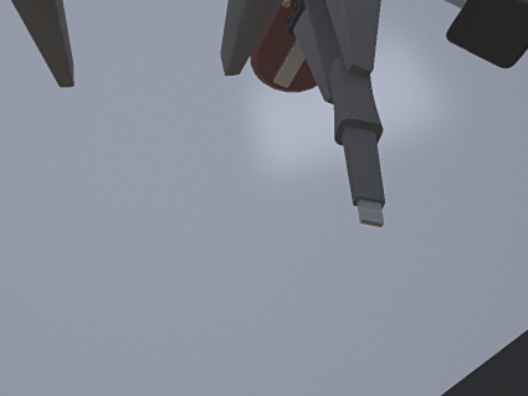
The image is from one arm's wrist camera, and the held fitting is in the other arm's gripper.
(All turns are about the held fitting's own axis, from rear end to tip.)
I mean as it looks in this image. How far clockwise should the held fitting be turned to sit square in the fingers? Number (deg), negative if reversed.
14

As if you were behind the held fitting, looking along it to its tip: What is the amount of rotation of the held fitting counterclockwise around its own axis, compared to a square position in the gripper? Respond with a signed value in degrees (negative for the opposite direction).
-14
